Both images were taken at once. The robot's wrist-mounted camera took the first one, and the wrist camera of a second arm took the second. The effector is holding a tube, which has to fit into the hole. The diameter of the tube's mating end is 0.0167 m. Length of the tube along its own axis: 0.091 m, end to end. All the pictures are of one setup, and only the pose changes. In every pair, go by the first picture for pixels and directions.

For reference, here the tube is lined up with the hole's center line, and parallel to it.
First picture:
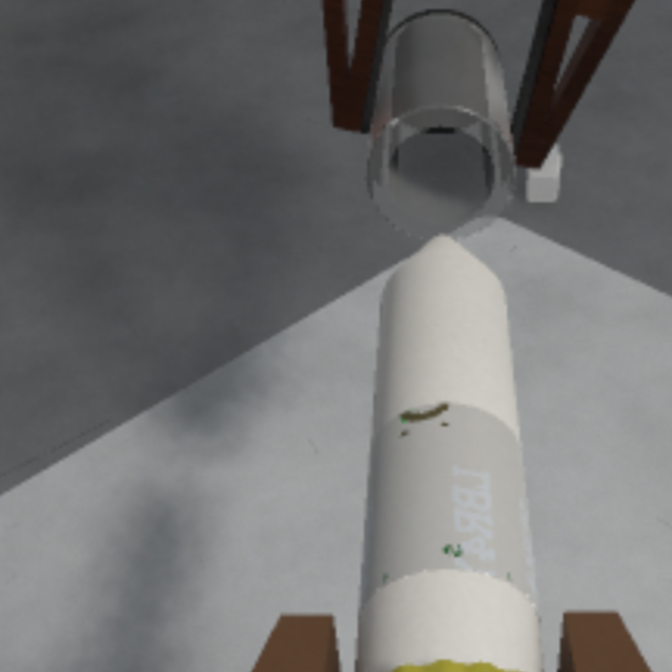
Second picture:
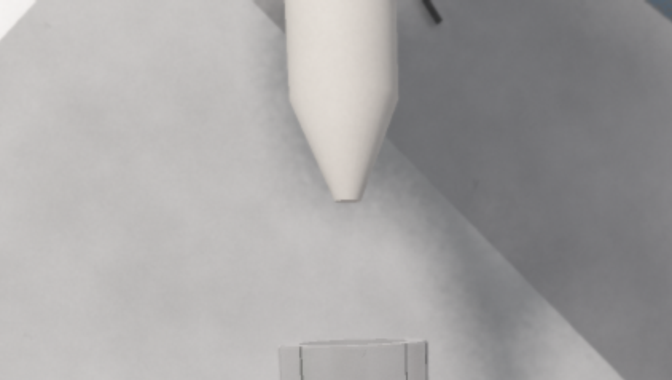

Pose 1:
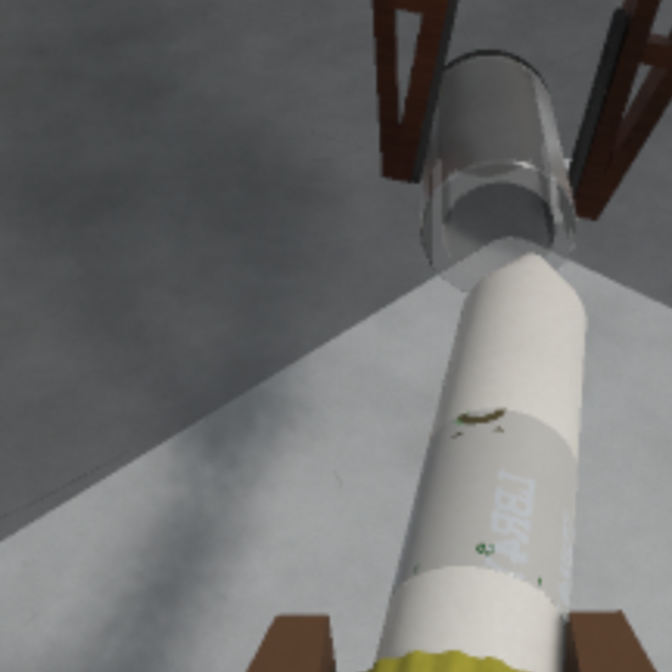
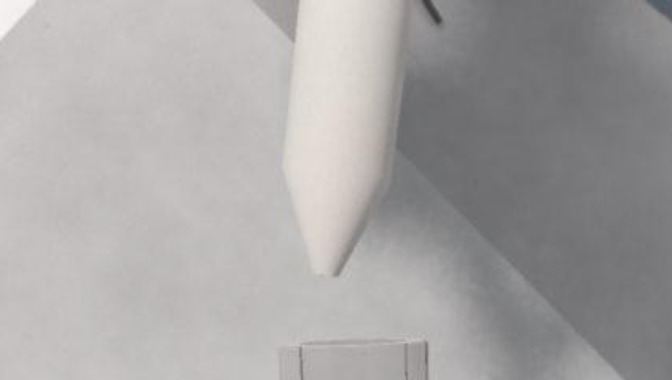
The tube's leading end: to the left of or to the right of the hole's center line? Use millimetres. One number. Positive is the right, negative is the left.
4.2
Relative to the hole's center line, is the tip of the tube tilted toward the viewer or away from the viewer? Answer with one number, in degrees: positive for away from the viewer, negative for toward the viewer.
4
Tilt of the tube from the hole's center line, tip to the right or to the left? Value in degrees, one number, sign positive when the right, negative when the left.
8
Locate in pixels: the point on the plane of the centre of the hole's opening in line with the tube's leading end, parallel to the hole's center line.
[526, 229]
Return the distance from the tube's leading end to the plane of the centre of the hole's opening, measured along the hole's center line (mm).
10.6

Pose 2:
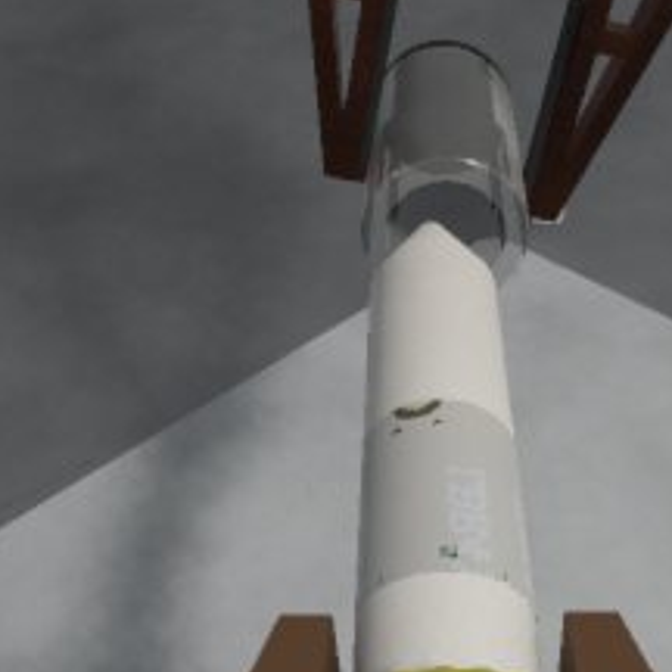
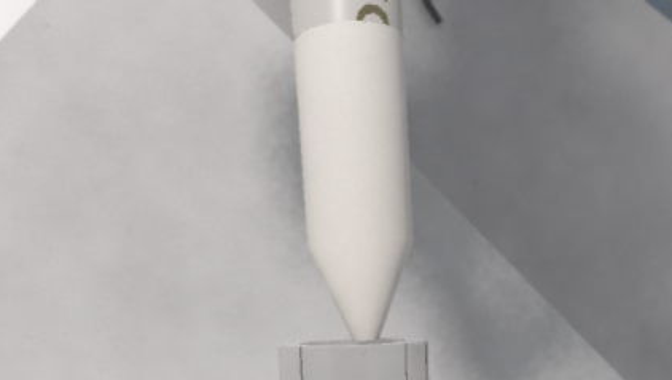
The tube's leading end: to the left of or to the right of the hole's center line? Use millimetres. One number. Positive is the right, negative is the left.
-2.1
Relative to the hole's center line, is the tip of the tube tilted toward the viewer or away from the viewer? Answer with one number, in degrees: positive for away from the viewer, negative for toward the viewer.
-2
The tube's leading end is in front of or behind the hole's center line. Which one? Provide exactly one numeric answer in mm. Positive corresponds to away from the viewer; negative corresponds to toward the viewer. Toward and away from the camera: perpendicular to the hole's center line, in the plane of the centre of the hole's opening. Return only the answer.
-0.3
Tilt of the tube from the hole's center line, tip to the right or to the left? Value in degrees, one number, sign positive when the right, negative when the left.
-1
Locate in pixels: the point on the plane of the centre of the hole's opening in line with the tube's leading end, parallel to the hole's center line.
[430, 234]
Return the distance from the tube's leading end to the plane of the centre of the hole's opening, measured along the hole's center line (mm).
0.2

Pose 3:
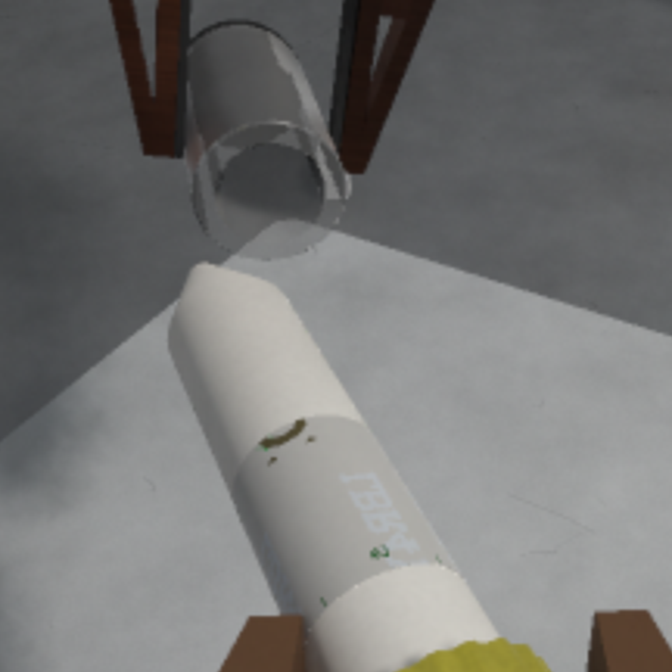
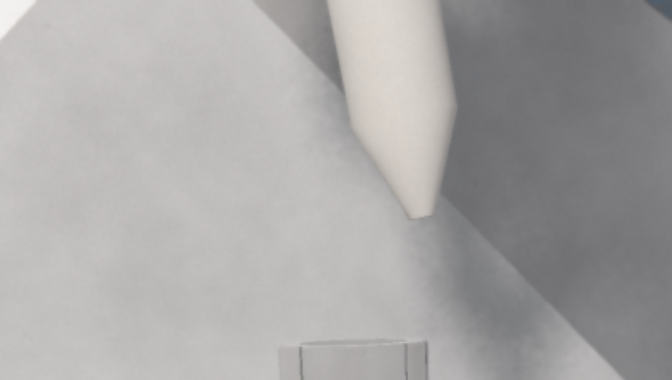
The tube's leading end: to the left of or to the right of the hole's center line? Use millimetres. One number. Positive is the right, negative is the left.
-12.2
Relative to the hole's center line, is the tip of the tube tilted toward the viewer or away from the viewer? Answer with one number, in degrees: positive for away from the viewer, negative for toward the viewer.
0
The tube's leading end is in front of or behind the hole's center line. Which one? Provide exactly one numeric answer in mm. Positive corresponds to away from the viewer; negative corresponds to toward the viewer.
0.1
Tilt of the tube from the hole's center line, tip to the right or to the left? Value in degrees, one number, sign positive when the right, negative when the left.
-10
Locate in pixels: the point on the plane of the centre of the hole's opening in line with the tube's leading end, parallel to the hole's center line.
[192, 209]
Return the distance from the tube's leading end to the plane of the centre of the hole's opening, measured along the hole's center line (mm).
19.4

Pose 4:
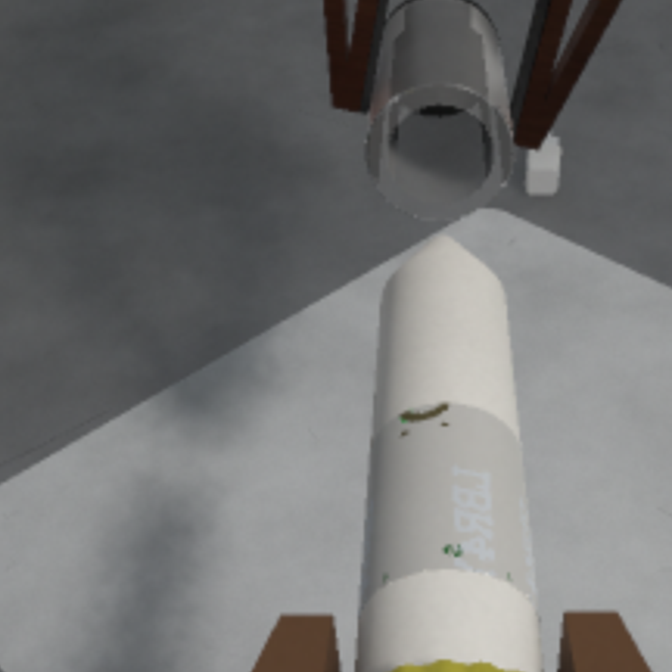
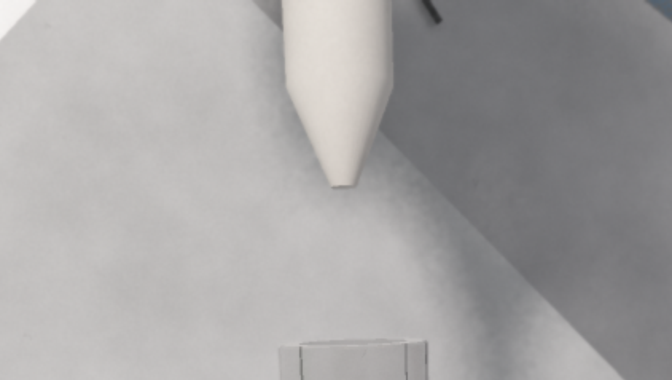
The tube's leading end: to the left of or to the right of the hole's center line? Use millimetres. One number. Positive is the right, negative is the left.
0.1
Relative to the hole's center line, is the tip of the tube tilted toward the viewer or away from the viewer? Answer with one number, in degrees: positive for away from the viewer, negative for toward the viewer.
0
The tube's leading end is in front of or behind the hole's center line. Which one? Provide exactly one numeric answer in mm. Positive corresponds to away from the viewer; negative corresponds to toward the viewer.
2.5
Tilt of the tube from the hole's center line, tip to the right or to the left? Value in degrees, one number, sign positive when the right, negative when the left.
0
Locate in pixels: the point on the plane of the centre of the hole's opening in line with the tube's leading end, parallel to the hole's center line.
[440, 170]
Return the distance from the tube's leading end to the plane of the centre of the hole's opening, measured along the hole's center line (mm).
24.3
